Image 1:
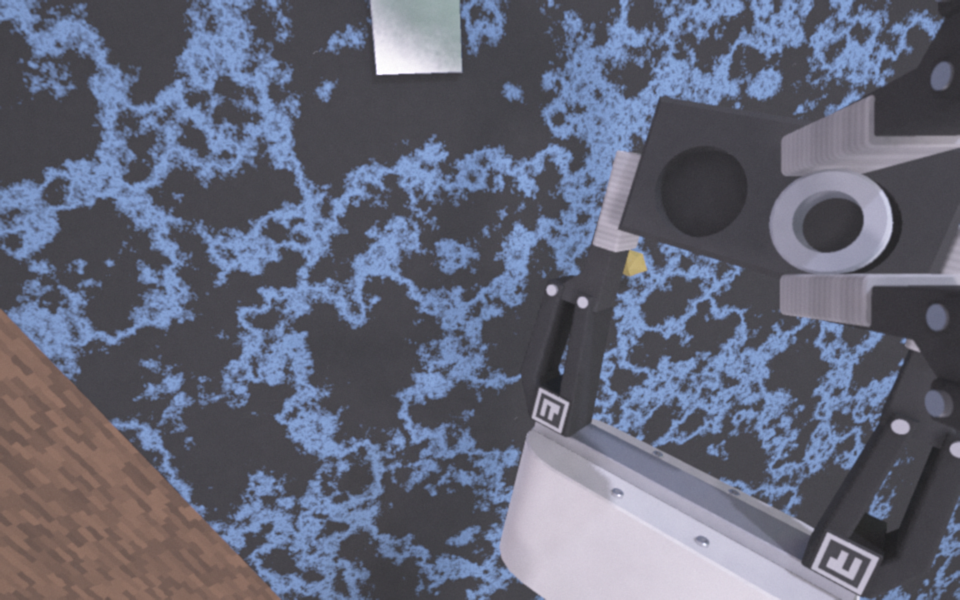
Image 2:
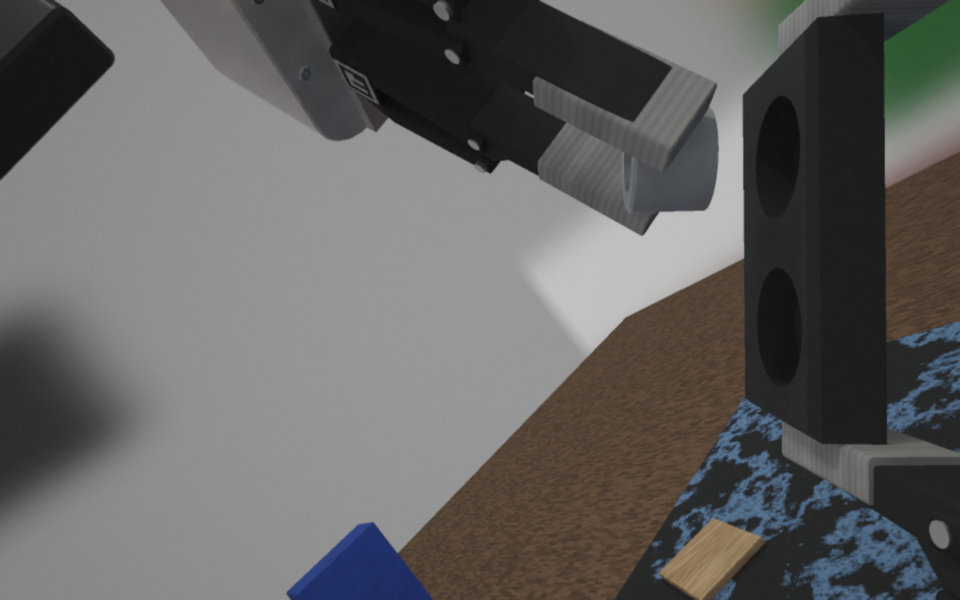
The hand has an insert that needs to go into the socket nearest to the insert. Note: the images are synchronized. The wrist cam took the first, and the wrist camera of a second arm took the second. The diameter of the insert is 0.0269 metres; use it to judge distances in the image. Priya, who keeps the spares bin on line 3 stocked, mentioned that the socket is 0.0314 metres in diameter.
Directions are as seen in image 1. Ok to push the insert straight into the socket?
Yes. It's lined up and straight, so guide it straight in.
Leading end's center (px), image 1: (834, 226)
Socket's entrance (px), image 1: (839, 226)
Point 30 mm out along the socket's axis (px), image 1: (830, 219)
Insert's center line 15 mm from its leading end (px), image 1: (828, 223)
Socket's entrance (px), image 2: (775, 158)
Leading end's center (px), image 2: (704, 159)
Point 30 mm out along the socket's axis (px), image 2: (657, 163)
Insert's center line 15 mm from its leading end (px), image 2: (646, 161)
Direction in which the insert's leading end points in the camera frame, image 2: [0.99, -0.01, -0.12]
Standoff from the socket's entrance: 18.1 mm
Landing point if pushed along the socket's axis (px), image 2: (777, 156)
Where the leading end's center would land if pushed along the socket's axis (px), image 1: (839, 229)
